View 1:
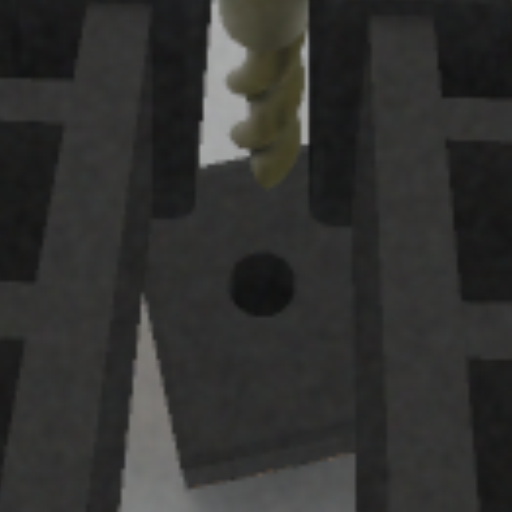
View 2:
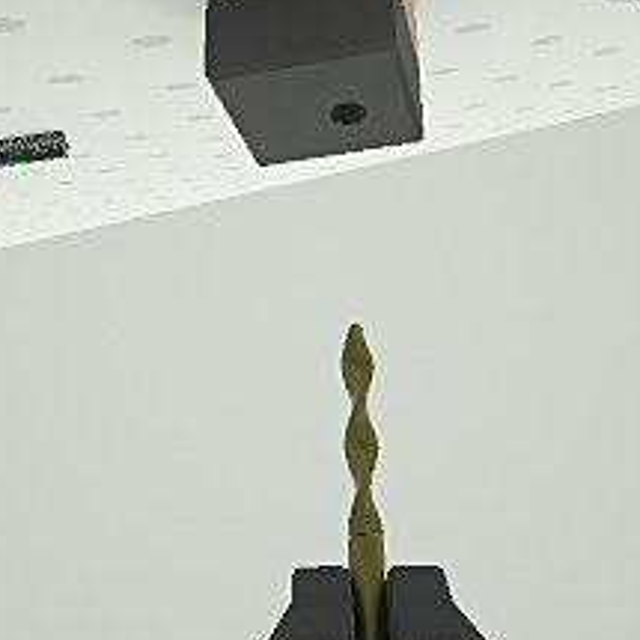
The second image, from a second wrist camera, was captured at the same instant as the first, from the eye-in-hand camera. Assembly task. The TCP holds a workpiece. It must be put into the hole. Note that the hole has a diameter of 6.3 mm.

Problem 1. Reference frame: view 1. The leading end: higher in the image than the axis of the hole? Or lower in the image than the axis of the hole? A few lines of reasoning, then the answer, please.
Leading end at x=265, y=156, hole at x=262, y=284
Gap along the axis ≈ 39.0 mm
Pushed straight in, it lands at x=261, y=276
Its miss has a component of 8.3 px toward the top of the picture
Scale that way ≈ 10.42 px/mm
Offset = 8.3 / 10.42 = 0.8 mm
So: higher
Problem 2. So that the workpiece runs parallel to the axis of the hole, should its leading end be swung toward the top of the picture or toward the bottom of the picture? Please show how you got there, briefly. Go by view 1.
Leading end at x=265, y=156
30 mm back along its center line: x=264, y=18
If it were straight, that would be at x=270, y=0
The difference has a component of 17.0 px toward the bottom of the picture
At about 16.7 px/mm, that's 17.0 / 16.7 = 1.0 mm
Its rear end leans asin(1.0 / 30) = 2° that way, so its leading end points toward the top of the picture
So: down
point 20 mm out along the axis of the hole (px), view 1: x=264, y=231
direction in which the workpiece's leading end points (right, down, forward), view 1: [0.02, 0.30, 0.95]
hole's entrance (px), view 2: x=348, y=113
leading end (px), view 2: x=356, y=329
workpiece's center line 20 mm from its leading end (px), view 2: x=362, y=457
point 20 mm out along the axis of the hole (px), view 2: x=351, y=217
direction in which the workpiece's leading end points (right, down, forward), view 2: [-0.02, -0.89, 0.45]
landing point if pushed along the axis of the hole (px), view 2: x=348, y=116
